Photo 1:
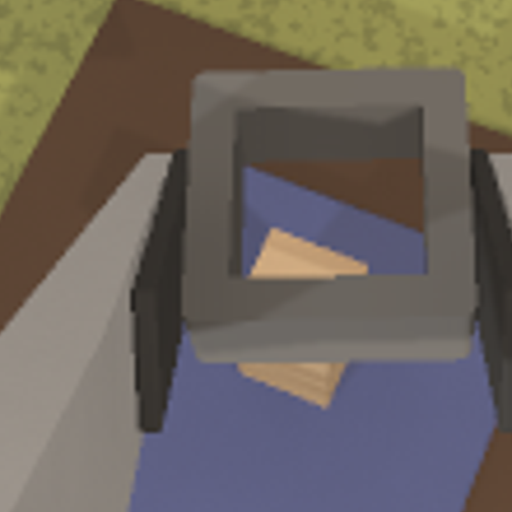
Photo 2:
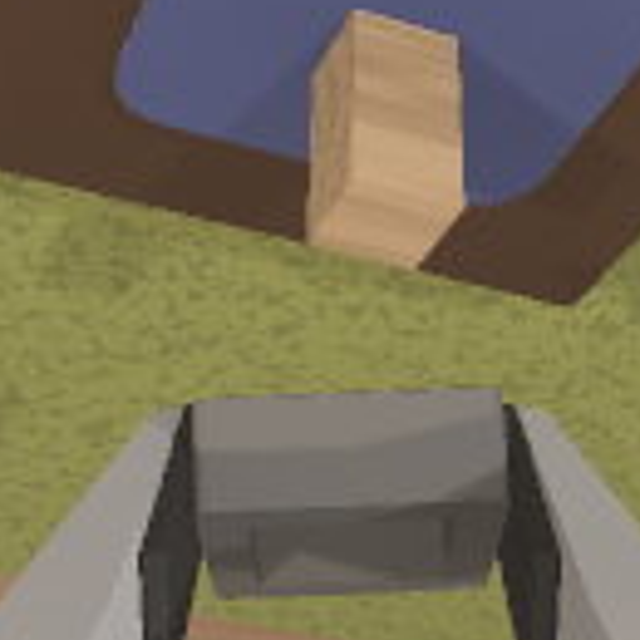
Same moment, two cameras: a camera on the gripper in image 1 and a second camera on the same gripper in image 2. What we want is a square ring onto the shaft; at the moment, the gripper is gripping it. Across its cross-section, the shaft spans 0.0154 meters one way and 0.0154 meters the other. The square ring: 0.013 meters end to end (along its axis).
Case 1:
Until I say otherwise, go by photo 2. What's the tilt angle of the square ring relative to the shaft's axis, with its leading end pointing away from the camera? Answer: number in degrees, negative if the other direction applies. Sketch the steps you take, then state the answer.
Leading end at (347, 447)
10 mm back along its center line: (351, 530)
If it were straight, that would be at (346, 526)
The difference has a component of 4.2 px away from the camera
At about 3.74 px/mm, that's 4.2 / 3.74 = 1.1 mm
Its back end leans asin(1.1 / 10) = 6° that way, so its leading end points towards the camera
Answer: -6

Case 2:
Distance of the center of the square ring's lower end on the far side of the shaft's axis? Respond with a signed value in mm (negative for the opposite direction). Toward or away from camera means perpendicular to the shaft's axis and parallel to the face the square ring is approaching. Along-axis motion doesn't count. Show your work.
Photo 2: leading end at (347, 447), shaft at (384, 226)
Photo 1: leading end at (333, 239), shaft at (299, 292)
Let g be the gap along the axis, d the offset away from photo 2's camera, and s the offset to the right in photo 2
s ≈ -4.4 mm
In photo 2 it looks 25.3 mm out along the axis: 0.81 g + 0.58 d + 0.01 s = 25.3
In photo 1 it looks 6.4 mm out along the axis: 0.32 g + 0.95 d + 0.03 s = 6.4
Solving: g = 34.7 mm, d = -4.8 mm
Answer: -4.8

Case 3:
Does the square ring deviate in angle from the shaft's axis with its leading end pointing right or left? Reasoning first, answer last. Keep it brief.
Leading end at (347, 447)
10 mm back along its center line: (351, 530)
If it were straight, that would be at (346, 526)
The difference has a component of 5.0 px right
At about 8.93 px/mm, that's 5.0 / 8.93 = 0.6 mm
Its back end leans asin(0.6 / 10) = 3° that way, so its leading end points left
Answer: Left

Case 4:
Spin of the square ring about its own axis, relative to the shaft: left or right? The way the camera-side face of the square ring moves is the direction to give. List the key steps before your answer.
Across its leading end, its midline runs from (203, 453) to (489, 441)
Matched to the shaft, that would run from (210, 432) to (475, 461)
So it's rolled about 22° left
Answer: Left

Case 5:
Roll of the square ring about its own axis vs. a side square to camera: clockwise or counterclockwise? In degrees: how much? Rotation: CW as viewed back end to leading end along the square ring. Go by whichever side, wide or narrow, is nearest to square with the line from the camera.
Clockwise, 1 degree
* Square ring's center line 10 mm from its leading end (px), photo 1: (329, 200)
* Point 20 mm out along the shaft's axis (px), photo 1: (298, 244)
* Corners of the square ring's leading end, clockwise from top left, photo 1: (205, 127), (461, 121), (473, 360), (194, 364)
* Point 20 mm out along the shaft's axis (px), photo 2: (385, 359)
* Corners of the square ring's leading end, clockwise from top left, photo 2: (190, 397), (502, 384), (478, 489), (214, 501)
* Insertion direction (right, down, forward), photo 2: [0.01, -0.85, 0.52]
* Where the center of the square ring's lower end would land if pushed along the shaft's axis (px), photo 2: (350, 204)
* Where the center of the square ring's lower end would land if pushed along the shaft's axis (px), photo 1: (330, 323)
